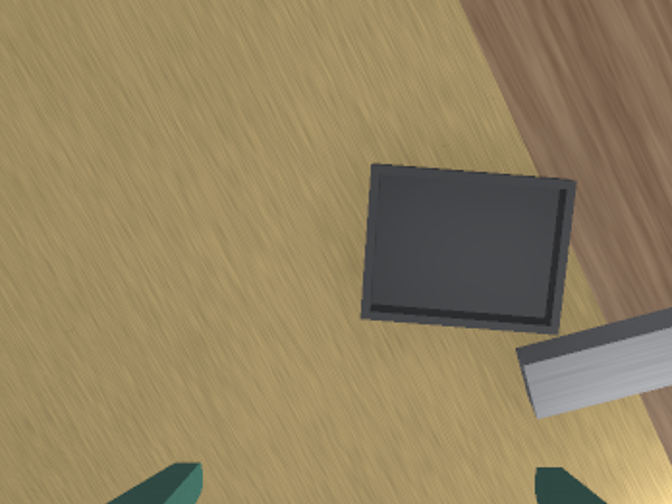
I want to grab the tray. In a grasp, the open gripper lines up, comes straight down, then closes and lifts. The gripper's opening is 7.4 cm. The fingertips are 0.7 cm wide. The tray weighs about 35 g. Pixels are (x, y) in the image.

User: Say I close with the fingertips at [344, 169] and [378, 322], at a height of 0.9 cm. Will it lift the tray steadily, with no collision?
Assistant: No
